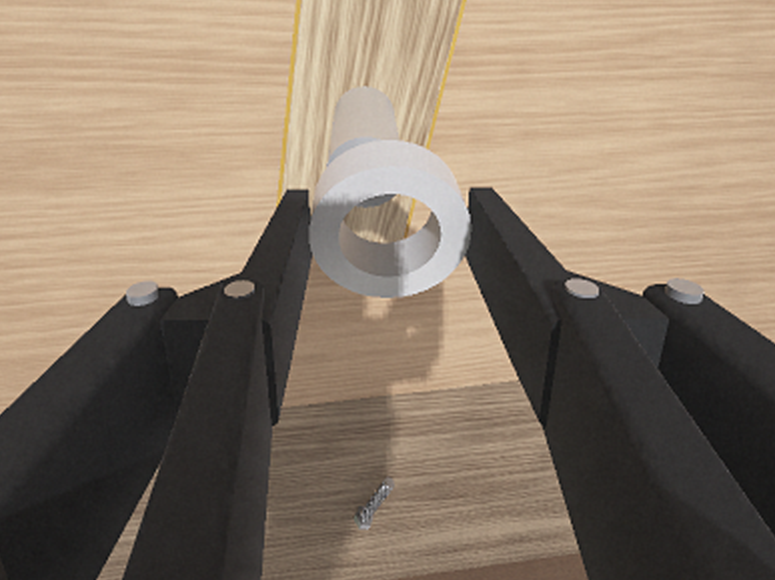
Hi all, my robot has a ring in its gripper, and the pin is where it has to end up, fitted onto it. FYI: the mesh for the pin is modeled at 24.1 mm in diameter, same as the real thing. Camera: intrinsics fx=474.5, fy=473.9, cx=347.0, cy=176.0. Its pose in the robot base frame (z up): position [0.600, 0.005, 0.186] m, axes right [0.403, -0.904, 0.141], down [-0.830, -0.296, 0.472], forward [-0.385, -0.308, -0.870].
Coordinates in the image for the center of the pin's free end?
[365, 173]

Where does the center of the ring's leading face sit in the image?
[386, 205]

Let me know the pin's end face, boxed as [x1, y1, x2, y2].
[326, 137, 405, 207]

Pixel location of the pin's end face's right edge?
[405, 171]

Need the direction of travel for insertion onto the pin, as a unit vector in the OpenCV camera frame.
[0.02, -0.45, 0.89]

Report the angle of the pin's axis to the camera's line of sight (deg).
27

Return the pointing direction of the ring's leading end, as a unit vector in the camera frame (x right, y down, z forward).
[0.01, -0.49, 0.87]

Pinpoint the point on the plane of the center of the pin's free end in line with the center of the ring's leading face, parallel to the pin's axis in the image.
[383, 184]

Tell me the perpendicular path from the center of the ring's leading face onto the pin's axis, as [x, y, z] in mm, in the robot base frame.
[0.9, 6.6, -1.0]

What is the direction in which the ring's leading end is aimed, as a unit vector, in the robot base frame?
[0.07, -0.13, -0.99]

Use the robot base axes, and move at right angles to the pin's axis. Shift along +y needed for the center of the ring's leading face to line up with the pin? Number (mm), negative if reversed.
+7

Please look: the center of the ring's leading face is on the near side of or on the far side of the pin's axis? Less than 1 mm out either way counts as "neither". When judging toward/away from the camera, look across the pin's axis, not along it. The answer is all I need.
far side

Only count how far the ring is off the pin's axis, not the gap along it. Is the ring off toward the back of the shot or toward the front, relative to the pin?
Toward the back
